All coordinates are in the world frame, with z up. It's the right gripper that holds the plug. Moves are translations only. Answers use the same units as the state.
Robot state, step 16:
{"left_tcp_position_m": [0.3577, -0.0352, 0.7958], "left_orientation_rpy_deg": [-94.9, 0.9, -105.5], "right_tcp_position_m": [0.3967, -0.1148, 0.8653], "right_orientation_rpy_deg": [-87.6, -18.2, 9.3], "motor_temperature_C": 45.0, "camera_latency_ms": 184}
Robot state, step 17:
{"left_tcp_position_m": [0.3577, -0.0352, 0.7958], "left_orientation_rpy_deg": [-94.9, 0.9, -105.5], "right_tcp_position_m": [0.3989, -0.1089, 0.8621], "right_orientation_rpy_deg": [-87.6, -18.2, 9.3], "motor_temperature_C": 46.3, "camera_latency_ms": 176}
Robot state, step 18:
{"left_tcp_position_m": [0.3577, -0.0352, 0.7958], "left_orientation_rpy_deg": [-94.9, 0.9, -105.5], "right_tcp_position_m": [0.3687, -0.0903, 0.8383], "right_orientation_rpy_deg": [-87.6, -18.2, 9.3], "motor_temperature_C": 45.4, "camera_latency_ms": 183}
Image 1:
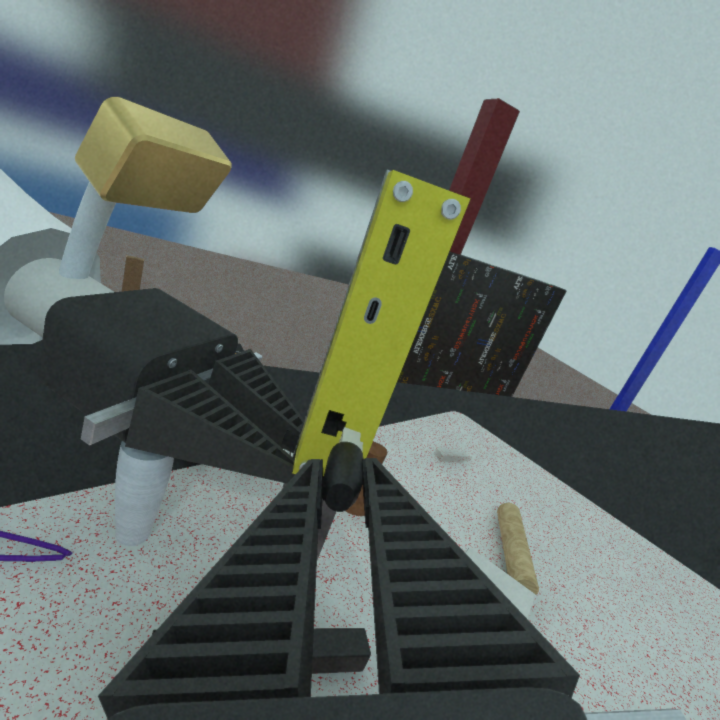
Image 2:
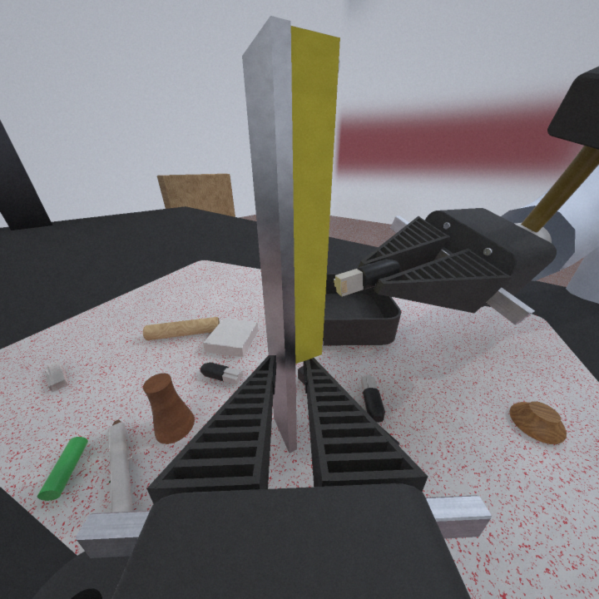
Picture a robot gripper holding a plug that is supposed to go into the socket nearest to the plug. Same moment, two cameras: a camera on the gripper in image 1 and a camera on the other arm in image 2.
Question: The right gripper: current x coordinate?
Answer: 0.3687 m

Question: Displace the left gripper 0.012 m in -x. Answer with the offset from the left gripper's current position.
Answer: [-0.0120, 0.0000, 0.0000]
